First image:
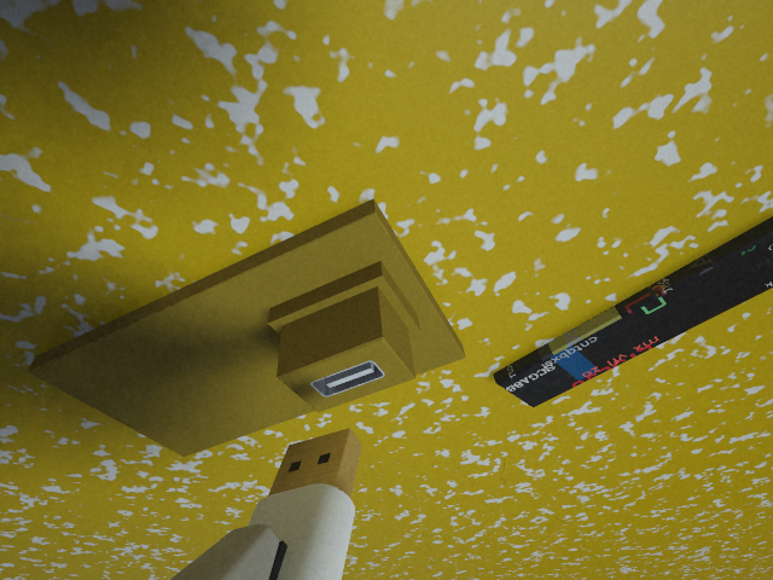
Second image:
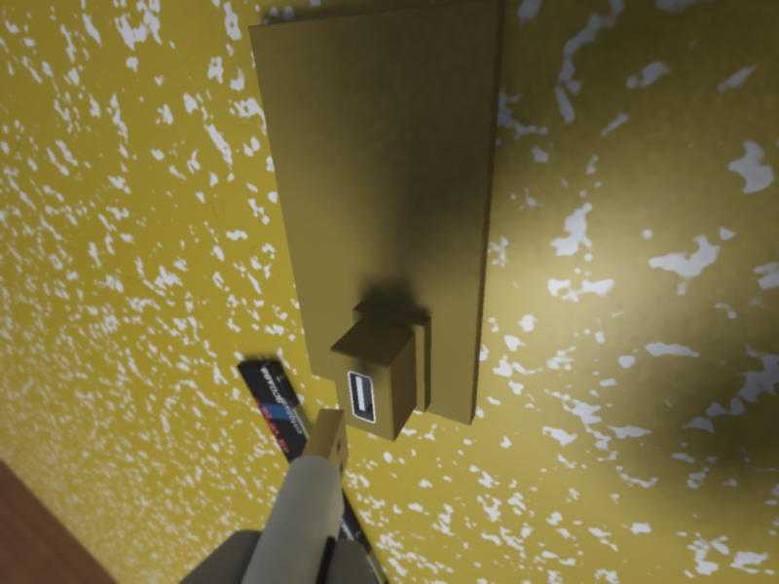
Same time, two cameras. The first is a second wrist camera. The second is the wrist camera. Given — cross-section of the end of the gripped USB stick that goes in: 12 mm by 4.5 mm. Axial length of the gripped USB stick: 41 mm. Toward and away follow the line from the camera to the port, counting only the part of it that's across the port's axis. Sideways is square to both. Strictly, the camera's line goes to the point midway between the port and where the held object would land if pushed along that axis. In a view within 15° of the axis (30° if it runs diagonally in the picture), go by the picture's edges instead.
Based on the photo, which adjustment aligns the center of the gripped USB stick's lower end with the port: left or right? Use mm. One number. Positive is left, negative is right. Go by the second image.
0.0
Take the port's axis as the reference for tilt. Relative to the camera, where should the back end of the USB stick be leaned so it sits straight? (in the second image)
Away from the camera
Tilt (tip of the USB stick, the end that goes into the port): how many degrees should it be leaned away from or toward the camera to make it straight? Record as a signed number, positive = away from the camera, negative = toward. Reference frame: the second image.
-13.5°
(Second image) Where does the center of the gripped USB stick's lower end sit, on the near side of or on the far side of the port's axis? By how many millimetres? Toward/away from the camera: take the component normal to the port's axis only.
Near side, 4.0 mm
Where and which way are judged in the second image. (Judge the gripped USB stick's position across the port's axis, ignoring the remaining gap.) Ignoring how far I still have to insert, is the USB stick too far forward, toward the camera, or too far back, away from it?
It's too far forward.
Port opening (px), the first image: (347, 379)
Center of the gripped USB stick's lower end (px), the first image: (325, 445)
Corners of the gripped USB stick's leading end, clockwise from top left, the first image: (288, 444), (350, 426), (363, 446), (301, 462)
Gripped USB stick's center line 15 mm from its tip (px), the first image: (299, 526)
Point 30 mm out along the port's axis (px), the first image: (352, 555)
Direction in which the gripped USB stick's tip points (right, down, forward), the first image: [0.12, -0.45, 0.88]
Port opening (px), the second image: (362, 397)
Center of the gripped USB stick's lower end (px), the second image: (335, 432)
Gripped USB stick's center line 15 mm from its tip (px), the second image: (312, 503)
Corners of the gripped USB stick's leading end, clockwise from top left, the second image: (320, 407), (344, 408), (349, 456), (326, 454)
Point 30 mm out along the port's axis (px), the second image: (269, 516)
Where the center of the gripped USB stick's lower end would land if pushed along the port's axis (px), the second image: (369, 388)
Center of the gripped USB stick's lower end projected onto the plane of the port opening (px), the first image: (325, 379)
